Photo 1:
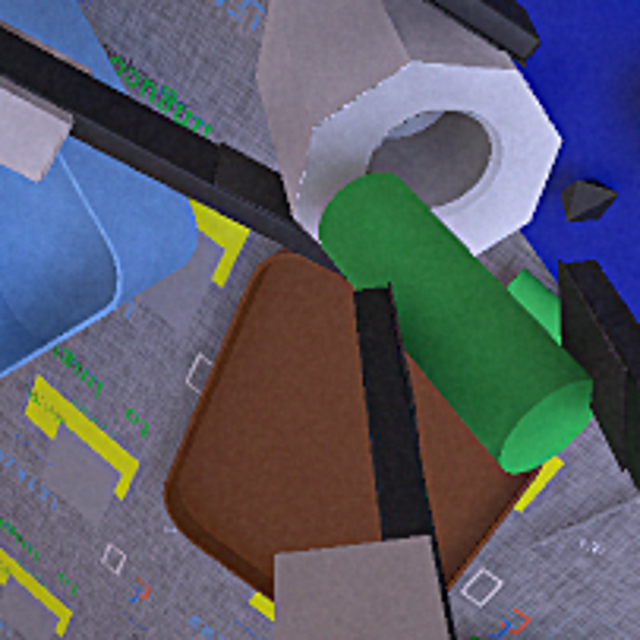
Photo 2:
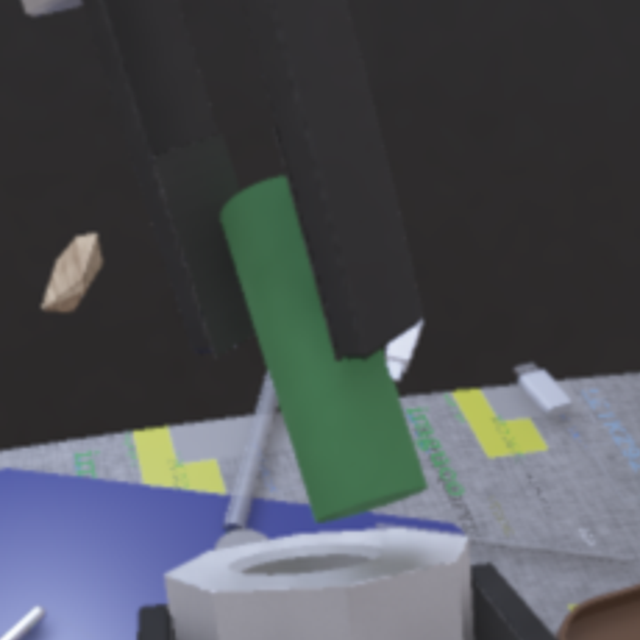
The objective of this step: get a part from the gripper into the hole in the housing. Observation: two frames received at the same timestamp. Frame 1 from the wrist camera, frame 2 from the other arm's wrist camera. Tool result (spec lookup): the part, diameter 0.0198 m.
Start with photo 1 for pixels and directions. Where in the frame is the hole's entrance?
(435, 167)
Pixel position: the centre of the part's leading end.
(364, 216)
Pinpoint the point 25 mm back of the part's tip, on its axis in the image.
(437, 299)
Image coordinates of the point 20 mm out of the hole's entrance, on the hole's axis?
(466, 233)
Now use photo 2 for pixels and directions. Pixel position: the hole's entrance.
(305, 558)
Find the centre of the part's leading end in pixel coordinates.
(371, 505)
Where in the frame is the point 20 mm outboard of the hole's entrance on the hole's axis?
(293, 448)
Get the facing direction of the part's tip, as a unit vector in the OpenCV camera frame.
[0.29, 0.95, -0.09]
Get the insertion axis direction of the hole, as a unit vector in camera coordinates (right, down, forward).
[0.11, 0.98, 0.14]
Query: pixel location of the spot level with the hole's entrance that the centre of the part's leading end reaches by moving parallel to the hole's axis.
(377, 563)
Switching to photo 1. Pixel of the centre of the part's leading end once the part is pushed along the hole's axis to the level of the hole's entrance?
(352, 183)
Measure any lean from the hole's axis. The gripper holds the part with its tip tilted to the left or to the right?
The tip is tilted to the left.
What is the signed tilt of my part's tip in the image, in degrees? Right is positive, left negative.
-16°
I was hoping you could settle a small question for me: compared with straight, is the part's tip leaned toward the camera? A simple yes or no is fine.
Yes
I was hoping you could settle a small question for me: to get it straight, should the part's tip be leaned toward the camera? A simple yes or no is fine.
No
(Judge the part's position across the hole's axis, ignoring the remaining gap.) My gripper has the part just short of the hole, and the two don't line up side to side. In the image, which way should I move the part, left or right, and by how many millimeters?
Right, 16.3 mm
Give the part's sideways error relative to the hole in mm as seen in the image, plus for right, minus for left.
-16.3 mm
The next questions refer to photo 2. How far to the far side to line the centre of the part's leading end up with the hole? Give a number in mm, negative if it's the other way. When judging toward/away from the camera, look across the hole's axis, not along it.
11.4
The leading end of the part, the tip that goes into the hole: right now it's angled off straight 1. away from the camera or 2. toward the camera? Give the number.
2
